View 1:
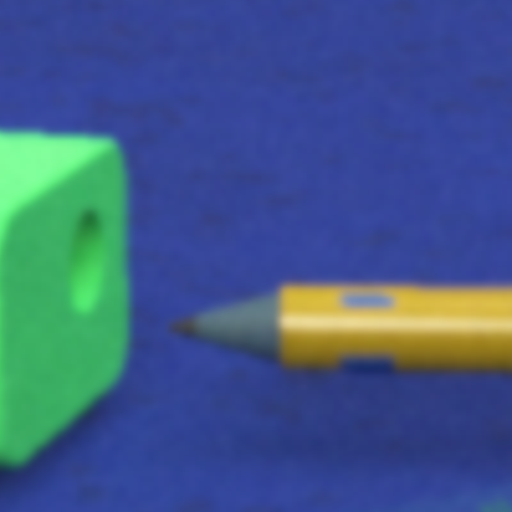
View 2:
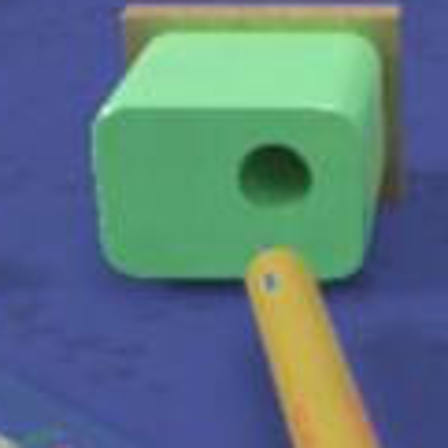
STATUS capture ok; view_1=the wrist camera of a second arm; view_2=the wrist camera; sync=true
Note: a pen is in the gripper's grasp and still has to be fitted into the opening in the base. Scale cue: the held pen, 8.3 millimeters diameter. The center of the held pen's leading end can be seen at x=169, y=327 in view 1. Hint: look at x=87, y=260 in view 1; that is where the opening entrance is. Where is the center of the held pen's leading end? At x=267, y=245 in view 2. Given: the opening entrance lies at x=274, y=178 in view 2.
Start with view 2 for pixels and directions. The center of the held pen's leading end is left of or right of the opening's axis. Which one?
right

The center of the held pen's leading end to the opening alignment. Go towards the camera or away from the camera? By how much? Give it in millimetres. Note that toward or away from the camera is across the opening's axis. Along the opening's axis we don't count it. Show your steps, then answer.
View 2: leading end at x=267, y=245, opening at x=274, y=178
View 1: leading end at x=169, y=327, opening at x=87, y=260
Let g be the gap along the axis, d the offset away from view 2's camera, and s the offset to the right in view 2
s ≈ 2.0 mm
In view 2 it looks 8.6 mm out along the axis: 0.38 g + 0.93 d - 0.01 s = 8.6
In view 1 it looks 8.5 mm out along the axis: 0.95 g - 0.03 d + 0.33 s = 8.5
Solving: g = 8.4 mm, d = 5.8 mm
Answer: towards, 5.8 mm

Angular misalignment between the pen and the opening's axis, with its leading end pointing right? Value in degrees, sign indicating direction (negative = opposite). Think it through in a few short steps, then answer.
Leading end at x=267, y=245
50 mm back along its center line: x=330, y=430
If it were straight, that would be at x=204, y=433
The difference has a component of 118.3 px right
At about 9.54 px/mm, that's 118.3 / 9.54 = 12.4 mm
Its back end leans asin(12.4 / 50) = 14° that way, so its leading end points left
Answer: -14

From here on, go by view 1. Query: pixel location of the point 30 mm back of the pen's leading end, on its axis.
x=482, y=331

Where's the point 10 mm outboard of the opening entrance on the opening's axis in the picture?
x=183, y=267

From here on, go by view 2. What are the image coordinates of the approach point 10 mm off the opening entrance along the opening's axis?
x=264, y=206

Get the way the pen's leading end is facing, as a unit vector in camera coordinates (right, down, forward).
[-0.22, -0.42, 0.88]

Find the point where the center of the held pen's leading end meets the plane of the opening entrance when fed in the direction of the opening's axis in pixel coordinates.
x=276, y=221

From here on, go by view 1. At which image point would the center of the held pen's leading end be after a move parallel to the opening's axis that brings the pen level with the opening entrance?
x=88, y=320

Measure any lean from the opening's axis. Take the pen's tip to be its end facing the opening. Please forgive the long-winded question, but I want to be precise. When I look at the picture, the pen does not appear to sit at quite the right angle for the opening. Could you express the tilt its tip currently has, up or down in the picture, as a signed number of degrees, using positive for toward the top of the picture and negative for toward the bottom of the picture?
-4°

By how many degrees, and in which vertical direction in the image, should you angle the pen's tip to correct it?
4° up
